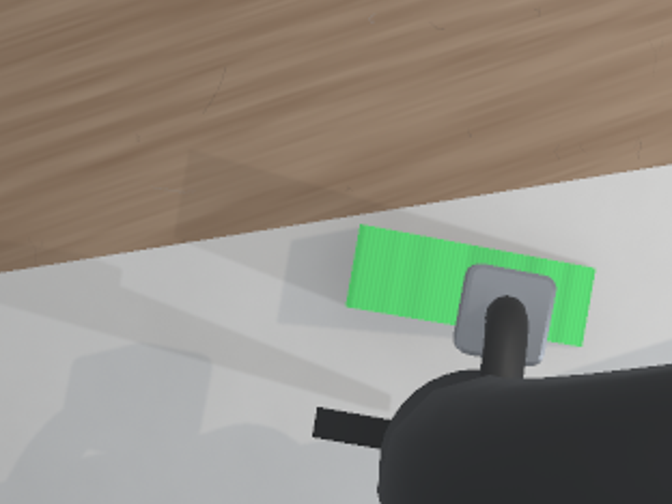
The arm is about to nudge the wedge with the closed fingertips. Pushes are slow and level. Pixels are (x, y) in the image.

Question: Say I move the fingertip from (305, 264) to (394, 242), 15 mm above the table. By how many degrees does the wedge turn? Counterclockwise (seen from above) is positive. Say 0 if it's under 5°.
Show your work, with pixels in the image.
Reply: In the image, it goes mostly right.
The center of mass is at (438, 281).
The push's line passes above the center of mass.
Pushing right, above the center of mass, turns it clockwise.
Answer: -13
